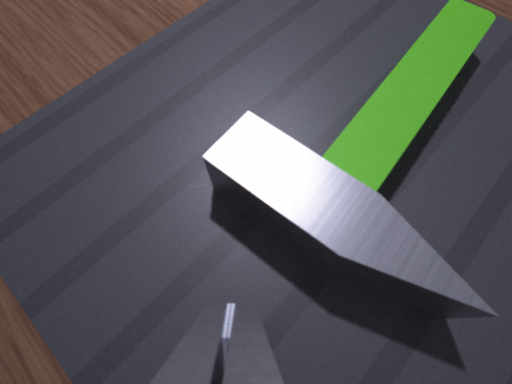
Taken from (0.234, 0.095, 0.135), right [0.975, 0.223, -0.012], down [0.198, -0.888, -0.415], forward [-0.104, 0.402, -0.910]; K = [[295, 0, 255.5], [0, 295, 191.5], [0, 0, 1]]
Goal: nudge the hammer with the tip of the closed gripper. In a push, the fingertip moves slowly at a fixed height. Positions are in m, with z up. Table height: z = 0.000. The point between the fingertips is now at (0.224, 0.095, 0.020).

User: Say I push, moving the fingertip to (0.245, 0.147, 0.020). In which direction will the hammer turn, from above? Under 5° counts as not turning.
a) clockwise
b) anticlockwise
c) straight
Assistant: c

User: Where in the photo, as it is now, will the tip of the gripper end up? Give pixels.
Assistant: (311, 201)

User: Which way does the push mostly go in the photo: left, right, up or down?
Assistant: up

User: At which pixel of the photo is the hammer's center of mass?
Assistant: (320, 198)
